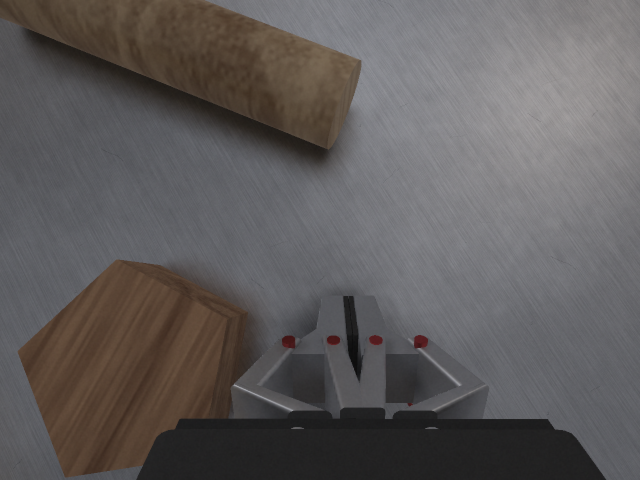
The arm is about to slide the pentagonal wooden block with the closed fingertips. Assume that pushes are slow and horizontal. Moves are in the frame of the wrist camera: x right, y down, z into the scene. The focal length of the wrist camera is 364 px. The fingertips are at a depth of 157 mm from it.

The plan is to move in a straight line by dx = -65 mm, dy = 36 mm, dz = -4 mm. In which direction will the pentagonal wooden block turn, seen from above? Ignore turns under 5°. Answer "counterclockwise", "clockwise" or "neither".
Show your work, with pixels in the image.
The push goes from [347, 316] to [194, 404].
In the image, it goes mostly left.
The center of mass is at [149, 360].
The push's line passes below the center of mass.
Pushing left, below the center of mass, turns it clockwise.
Answer: clockwise

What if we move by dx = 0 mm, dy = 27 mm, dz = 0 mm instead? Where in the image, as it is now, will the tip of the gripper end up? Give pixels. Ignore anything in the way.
[347, 379]
